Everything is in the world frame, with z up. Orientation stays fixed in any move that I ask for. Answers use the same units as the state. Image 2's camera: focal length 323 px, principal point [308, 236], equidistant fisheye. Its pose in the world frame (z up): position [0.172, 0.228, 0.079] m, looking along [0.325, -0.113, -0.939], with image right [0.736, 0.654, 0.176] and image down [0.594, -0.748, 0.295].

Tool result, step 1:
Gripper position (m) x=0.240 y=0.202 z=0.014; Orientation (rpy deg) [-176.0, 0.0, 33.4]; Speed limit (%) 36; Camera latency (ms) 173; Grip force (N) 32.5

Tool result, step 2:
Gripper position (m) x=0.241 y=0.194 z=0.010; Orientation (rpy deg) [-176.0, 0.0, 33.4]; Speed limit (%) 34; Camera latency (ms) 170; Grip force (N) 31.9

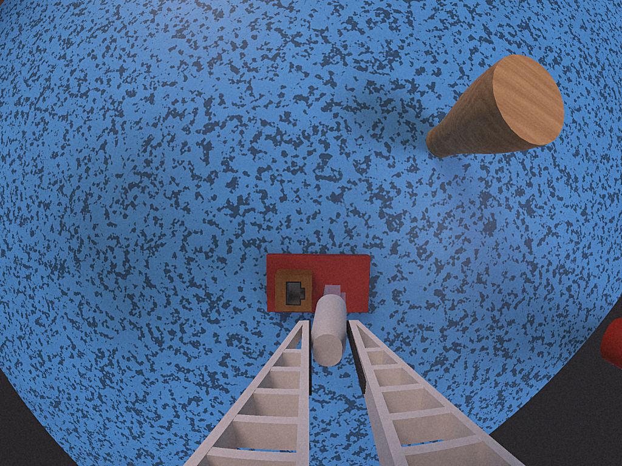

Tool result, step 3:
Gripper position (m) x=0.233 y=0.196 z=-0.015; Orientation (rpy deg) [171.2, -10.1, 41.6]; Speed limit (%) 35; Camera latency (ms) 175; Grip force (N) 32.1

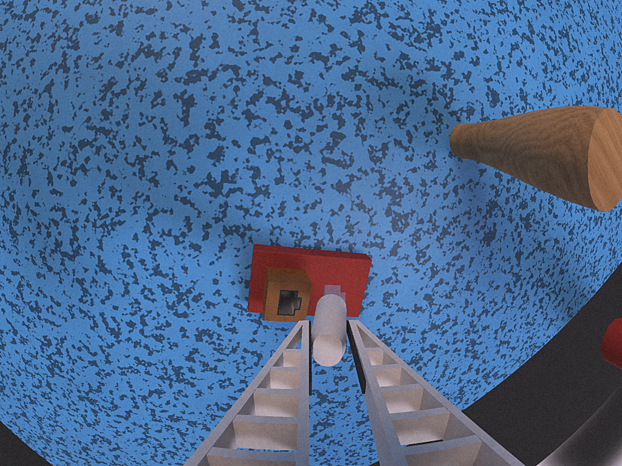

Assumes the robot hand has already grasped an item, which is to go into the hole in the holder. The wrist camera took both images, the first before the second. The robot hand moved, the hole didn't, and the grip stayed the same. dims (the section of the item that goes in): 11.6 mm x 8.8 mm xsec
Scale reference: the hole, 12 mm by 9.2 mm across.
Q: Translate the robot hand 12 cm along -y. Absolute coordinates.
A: x=0.233 y=0.076 z=-0.015
